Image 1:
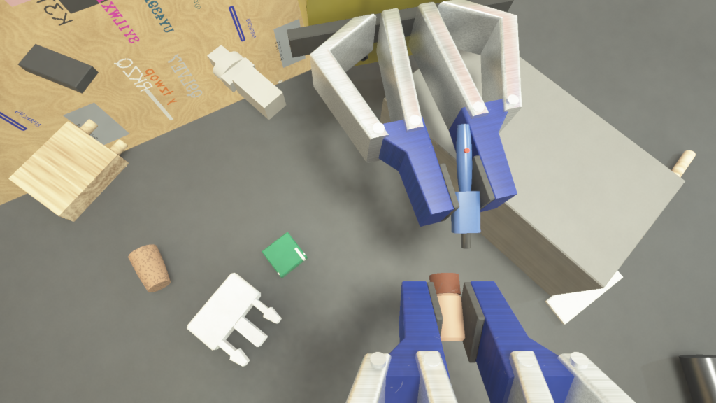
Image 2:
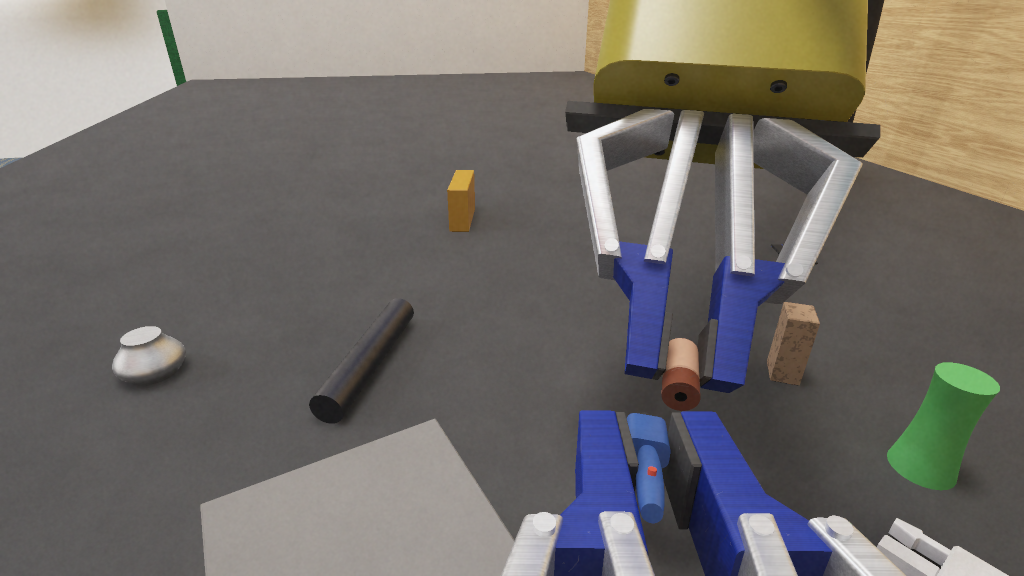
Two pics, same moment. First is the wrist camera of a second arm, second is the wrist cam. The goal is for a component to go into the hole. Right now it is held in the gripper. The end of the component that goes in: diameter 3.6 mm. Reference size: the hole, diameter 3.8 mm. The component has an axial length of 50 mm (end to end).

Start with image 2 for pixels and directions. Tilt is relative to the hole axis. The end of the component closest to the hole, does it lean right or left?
It leans left.

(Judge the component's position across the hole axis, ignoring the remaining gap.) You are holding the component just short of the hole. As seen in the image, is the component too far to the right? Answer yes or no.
No

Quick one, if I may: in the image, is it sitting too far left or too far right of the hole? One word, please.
left

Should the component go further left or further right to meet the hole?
right

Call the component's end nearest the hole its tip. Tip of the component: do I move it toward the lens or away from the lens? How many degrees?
Toward the lens, 21°

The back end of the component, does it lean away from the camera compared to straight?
No

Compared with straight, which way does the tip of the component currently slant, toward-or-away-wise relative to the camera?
Away from the camera
